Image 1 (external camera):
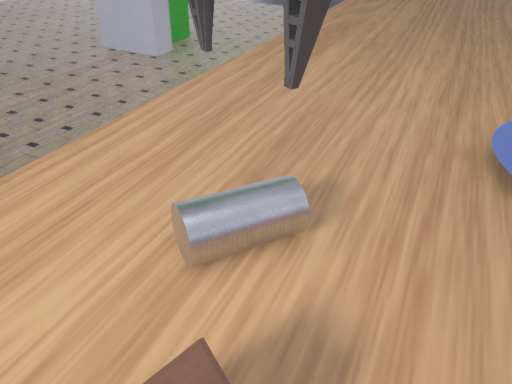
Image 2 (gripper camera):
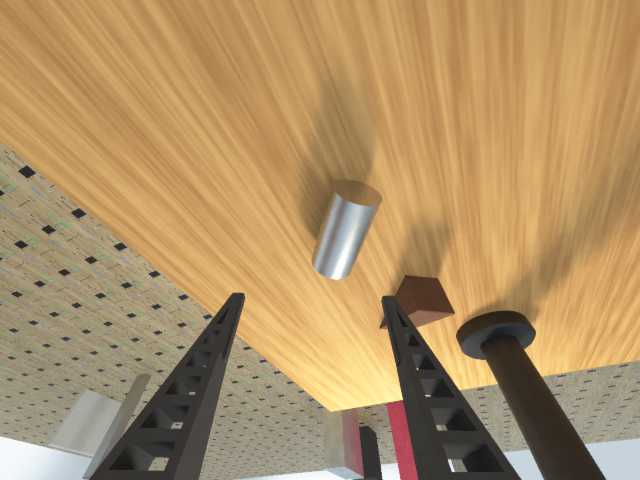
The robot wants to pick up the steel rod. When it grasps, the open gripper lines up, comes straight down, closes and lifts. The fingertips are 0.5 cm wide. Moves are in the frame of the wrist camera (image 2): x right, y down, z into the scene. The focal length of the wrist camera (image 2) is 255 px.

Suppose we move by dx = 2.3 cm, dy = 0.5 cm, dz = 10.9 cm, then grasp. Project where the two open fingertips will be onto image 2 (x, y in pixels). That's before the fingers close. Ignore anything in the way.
[301, 276] and [377, 277]

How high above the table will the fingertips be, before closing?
2.4 cm

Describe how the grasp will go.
The fingers miss it, and close on air.

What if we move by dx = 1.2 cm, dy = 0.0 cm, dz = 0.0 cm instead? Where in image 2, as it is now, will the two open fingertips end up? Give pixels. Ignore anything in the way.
[266, 295] and [402, 298]

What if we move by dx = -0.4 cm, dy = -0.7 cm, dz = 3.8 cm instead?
[255, 272] and [362, 274]

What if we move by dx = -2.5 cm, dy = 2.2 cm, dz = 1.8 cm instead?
[212, 324] and [334, 326]

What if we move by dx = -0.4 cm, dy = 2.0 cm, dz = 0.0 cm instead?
[237, 333] and [373, 335]
